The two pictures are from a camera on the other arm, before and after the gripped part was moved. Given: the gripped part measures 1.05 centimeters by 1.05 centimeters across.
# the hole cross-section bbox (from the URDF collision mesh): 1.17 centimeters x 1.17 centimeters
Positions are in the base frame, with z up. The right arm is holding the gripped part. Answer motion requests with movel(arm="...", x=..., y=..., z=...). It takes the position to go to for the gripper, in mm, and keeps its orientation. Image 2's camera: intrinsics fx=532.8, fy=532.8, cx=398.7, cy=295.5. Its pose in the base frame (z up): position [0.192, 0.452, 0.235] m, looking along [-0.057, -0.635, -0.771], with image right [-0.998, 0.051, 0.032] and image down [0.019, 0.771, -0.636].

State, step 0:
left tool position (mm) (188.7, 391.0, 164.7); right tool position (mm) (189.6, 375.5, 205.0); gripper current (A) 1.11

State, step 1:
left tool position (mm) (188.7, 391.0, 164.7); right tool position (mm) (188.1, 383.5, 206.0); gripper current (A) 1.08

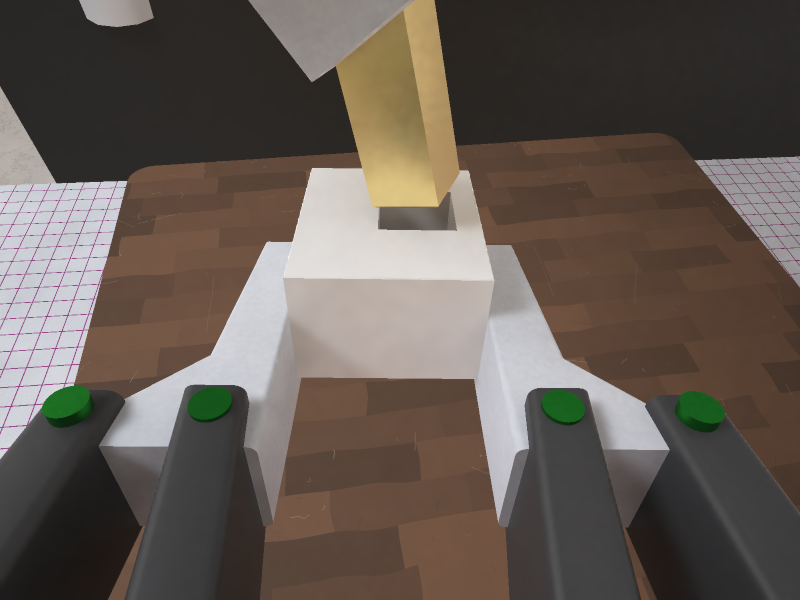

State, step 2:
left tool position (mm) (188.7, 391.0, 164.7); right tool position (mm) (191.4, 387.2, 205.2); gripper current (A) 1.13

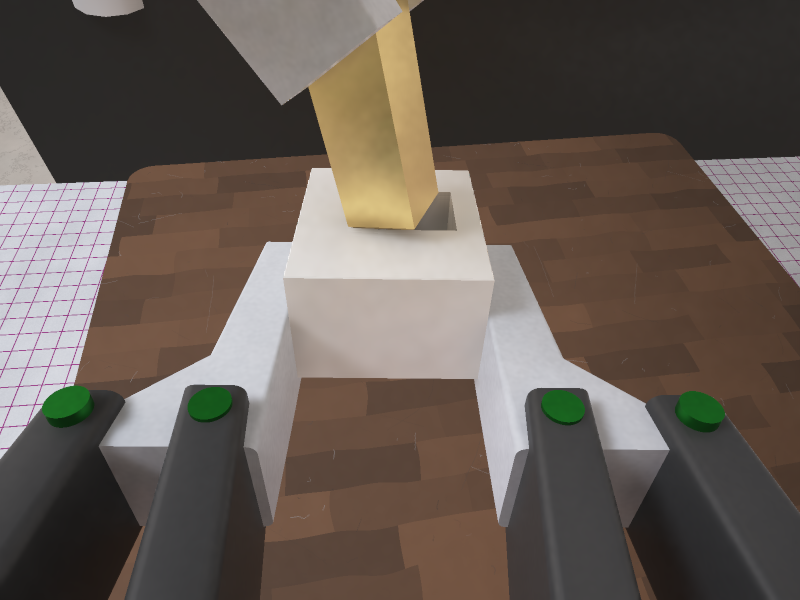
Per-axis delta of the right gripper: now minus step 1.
(3.3, 3.7, -0.8)
